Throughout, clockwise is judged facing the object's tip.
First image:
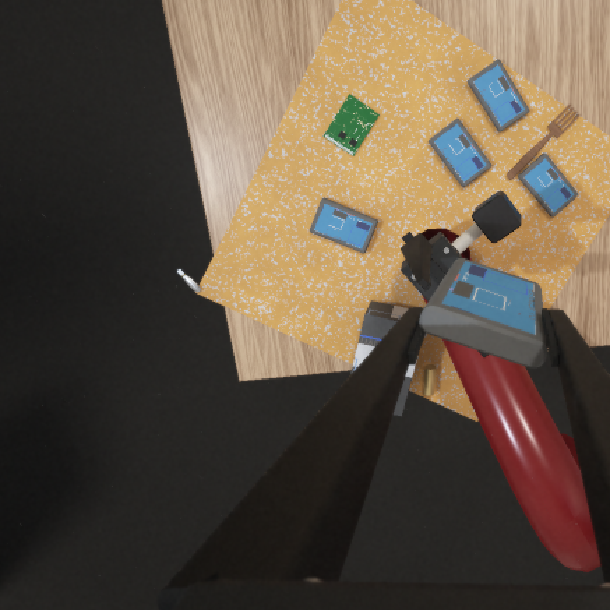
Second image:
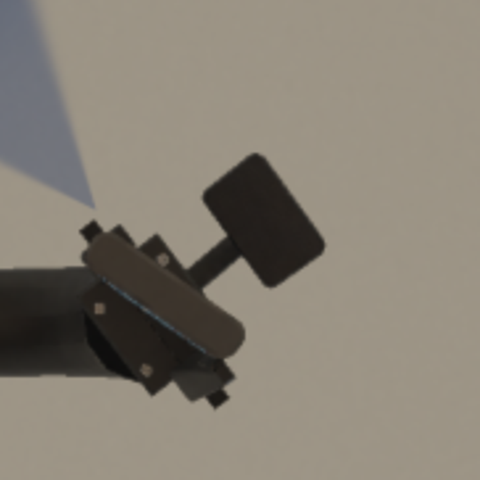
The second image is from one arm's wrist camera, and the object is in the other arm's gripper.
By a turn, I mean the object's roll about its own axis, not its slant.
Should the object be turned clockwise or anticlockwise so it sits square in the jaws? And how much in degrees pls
17.3° clockwise
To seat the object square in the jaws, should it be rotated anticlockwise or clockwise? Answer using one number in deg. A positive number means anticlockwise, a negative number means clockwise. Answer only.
-17.3
